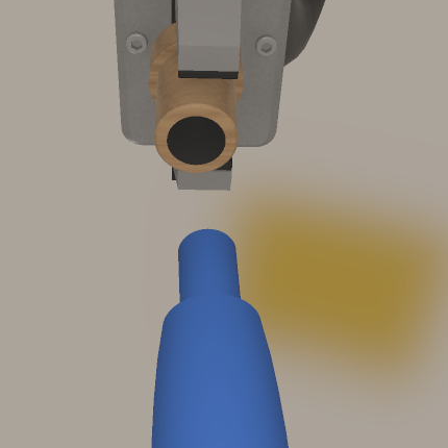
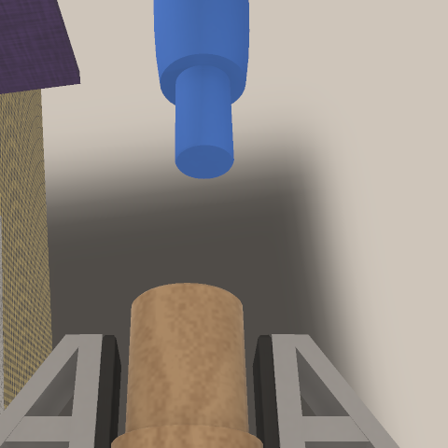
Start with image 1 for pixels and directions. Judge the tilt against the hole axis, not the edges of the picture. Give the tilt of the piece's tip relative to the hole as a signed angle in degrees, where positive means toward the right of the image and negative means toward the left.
-1.9°

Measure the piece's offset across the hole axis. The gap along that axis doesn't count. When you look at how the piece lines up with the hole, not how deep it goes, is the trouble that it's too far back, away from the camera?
Yes

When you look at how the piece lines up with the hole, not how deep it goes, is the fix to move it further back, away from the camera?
No

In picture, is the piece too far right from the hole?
Yes
